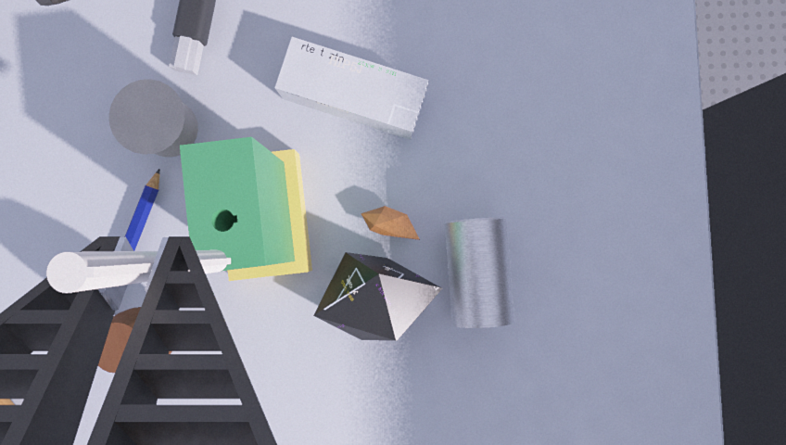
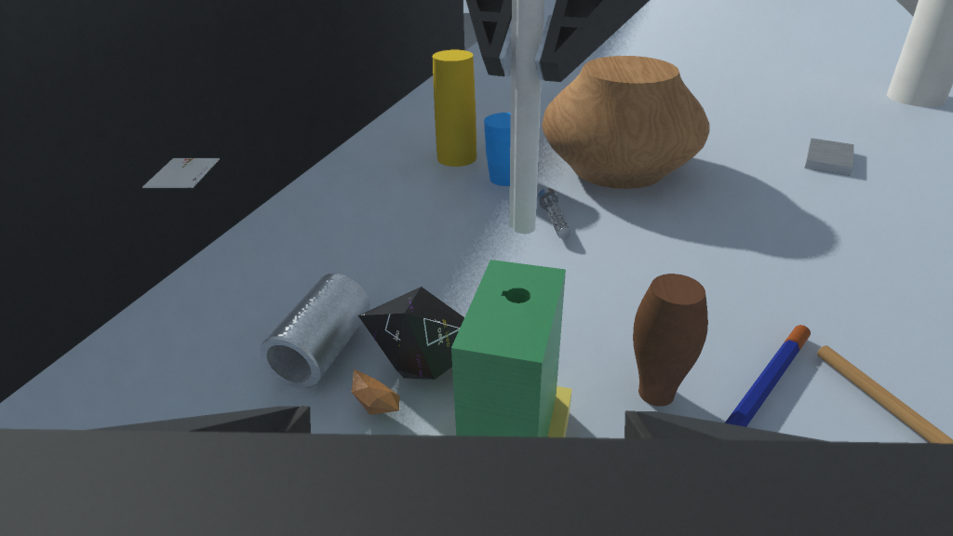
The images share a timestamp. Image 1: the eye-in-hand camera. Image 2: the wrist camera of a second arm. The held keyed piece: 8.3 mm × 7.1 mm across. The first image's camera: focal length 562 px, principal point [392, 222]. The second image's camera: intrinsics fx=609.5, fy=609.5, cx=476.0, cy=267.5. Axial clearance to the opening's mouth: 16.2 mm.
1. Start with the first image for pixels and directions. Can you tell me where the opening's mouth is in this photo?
[222, 220]

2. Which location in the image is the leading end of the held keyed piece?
[216, 261]

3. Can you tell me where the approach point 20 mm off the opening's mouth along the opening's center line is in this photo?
[203, 217]

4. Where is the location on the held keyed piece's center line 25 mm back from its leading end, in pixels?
[188, 263]

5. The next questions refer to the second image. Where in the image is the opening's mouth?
[518, 295]

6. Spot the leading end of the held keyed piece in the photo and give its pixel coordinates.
[524, 228]

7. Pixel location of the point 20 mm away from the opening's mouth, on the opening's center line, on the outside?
[519, 241]

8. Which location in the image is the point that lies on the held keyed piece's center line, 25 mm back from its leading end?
[526, 155]

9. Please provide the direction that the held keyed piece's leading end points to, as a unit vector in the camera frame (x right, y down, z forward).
[0.02, 0.83, 0.56]

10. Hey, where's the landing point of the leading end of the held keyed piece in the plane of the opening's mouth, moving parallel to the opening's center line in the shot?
[523, 269]

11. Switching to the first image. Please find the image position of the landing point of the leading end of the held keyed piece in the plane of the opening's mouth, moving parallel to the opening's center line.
[230, 259]

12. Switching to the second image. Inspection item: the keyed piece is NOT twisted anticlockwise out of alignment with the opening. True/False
True

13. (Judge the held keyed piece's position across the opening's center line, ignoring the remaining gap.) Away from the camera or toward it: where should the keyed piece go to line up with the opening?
Toward it

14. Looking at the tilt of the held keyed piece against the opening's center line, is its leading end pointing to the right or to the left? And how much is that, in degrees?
0°

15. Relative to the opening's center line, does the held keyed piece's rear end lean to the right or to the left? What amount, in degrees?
0°

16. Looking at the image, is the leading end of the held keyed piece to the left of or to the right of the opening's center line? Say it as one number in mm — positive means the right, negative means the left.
+1.4

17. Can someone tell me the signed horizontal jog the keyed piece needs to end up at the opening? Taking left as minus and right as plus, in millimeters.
-1.4 mm

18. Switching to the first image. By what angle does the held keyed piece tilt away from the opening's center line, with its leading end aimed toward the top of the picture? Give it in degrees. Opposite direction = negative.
0
